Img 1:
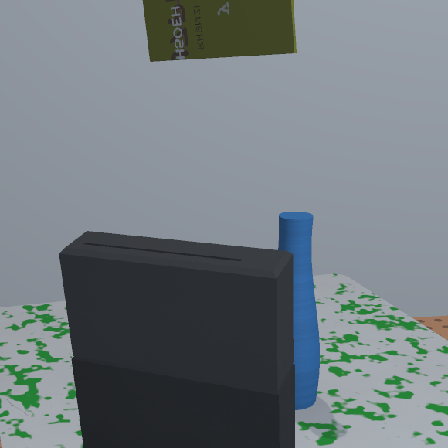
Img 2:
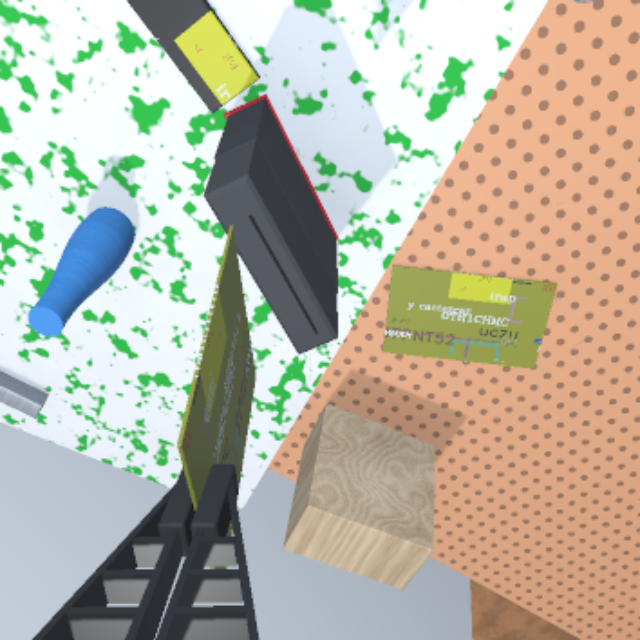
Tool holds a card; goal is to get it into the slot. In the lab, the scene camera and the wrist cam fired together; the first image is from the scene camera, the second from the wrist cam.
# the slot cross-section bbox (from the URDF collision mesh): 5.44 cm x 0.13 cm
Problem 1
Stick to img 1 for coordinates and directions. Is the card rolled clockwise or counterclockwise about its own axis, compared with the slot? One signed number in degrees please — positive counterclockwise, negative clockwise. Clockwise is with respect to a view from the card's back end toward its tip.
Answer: -23
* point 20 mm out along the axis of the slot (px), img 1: (154, 191)
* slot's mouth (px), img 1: (158, 251)

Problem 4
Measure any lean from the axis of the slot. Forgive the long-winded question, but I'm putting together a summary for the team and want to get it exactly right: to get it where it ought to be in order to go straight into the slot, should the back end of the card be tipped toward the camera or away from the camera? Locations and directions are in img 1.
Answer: Toward
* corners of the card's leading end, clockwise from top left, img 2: (230, 229), (234, 229), (255, 372), (252, 372)
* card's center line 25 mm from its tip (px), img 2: (234, 358)

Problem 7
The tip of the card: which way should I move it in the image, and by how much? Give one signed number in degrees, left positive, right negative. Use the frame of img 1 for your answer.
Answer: 3°

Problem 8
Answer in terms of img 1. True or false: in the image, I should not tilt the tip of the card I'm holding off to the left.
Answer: False
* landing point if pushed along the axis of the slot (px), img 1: (224, 258)
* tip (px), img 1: (216, 57)
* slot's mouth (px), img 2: (285, 278)
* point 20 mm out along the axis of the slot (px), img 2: (283, 303)
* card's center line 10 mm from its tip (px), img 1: (213, 19)
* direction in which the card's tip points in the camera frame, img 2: [-0.01, -0.70, 0.71]
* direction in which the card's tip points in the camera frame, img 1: [0.12, 0.94, 0.32]
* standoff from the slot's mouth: 6.0 cm

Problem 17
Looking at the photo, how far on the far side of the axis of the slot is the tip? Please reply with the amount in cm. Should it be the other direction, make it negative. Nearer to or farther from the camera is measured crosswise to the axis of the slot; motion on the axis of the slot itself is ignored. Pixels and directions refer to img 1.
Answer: -0.9

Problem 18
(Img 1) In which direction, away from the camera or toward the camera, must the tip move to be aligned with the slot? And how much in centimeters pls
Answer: 0.9 cm away
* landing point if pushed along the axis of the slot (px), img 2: (257, 227)
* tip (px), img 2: (244, 306)

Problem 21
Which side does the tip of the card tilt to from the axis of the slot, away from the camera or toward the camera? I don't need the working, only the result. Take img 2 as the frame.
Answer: toward

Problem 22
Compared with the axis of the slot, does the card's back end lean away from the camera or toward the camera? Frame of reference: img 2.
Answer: away
